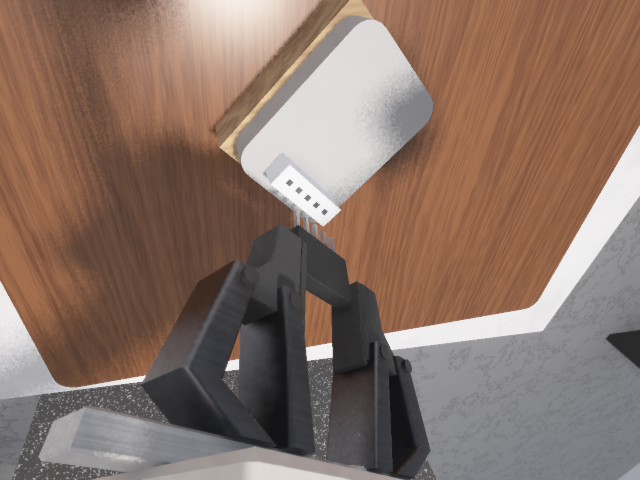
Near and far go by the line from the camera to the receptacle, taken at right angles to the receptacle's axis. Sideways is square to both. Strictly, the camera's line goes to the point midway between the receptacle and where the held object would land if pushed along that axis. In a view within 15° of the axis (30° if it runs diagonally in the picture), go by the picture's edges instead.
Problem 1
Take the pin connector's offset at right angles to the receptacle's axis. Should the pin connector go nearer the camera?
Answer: Yes
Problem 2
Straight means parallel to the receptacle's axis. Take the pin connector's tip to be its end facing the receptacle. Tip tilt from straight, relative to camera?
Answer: 6.7° toward the camera.
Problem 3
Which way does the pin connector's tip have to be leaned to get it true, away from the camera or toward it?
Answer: Away
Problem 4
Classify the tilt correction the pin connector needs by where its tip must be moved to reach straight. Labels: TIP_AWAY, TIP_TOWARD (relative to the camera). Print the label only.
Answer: TIP_AWAY
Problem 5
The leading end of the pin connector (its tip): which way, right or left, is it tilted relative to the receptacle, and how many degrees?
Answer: Right, 15.2°
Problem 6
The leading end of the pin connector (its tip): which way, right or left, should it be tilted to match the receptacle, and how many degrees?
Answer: Left, 15.2°
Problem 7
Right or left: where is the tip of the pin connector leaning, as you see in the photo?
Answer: right
